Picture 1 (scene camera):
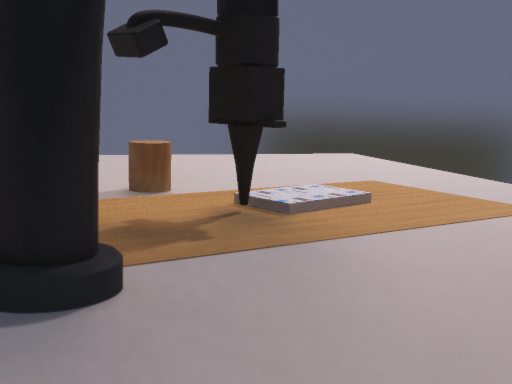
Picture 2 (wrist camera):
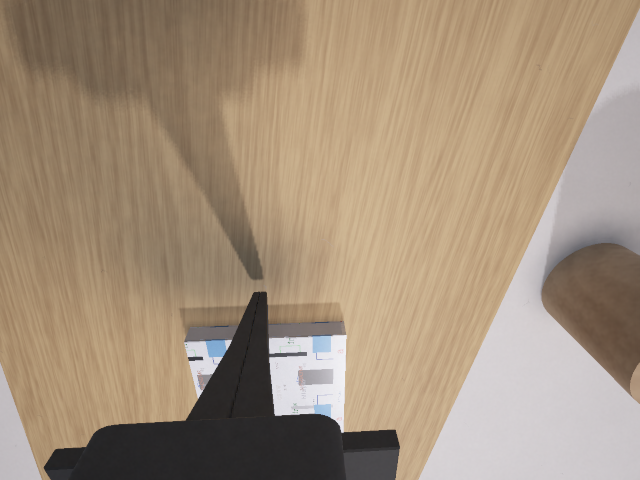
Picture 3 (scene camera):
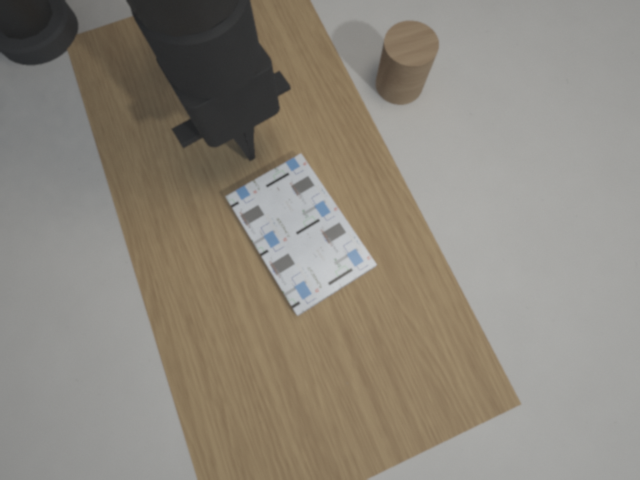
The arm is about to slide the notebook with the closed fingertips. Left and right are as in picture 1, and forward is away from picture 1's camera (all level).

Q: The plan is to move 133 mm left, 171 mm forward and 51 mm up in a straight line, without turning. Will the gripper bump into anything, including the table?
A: Yes.
